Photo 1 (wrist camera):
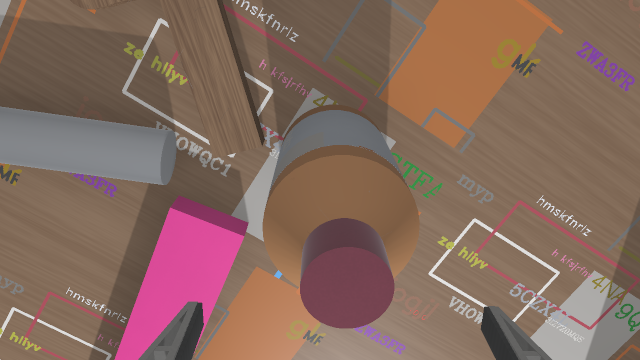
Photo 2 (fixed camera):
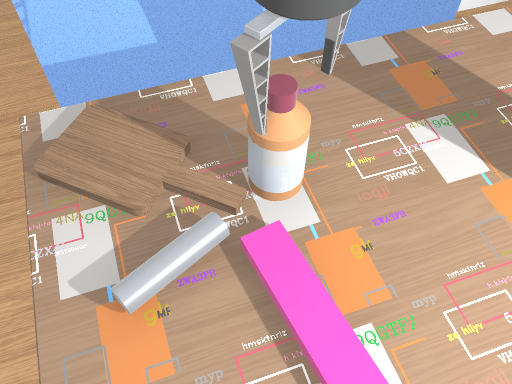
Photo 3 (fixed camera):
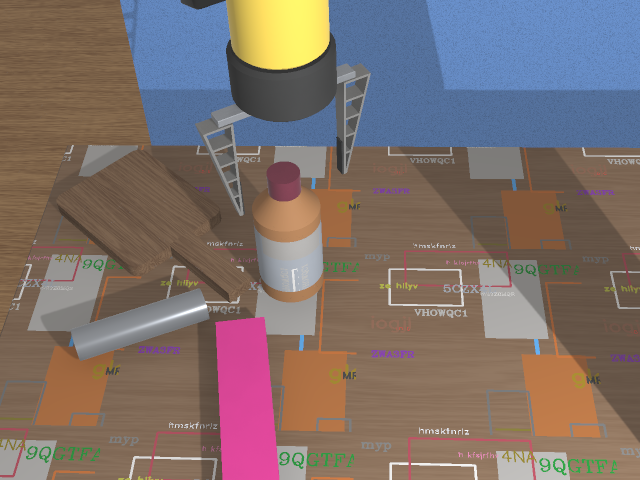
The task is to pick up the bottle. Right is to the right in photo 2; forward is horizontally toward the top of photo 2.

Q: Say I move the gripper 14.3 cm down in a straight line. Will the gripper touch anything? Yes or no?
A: Yes
